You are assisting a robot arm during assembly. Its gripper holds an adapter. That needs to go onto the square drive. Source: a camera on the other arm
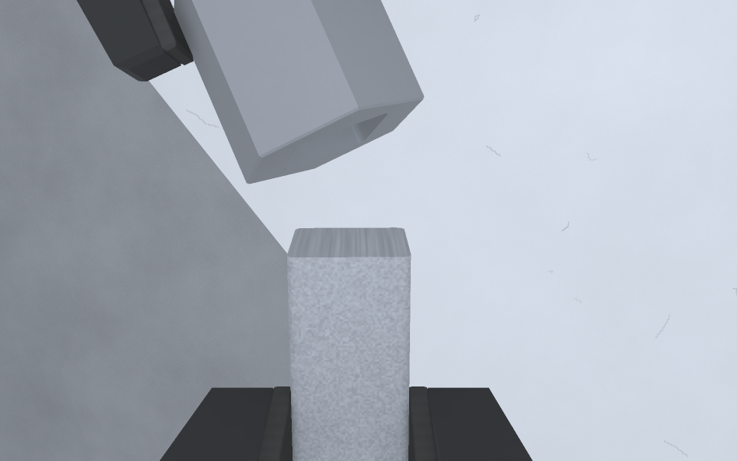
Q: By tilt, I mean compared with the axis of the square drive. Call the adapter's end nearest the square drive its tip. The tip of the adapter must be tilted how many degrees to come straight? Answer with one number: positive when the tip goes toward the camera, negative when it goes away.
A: -19°
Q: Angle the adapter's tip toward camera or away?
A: away
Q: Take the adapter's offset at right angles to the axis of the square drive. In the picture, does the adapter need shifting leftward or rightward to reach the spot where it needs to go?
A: It needs shifting rightward.
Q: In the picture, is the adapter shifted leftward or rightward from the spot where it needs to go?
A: It's shifted leftward.
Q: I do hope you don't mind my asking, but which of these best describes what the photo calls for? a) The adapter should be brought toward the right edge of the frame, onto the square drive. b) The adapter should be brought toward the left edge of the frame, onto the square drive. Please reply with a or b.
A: a
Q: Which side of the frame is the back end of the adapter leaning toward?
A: Left
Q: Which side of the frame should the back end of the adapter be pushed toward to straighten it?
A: Right
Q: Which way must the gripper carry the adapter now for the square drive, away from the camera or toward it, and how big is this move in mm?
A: Toward the camera, 22.7 mm.
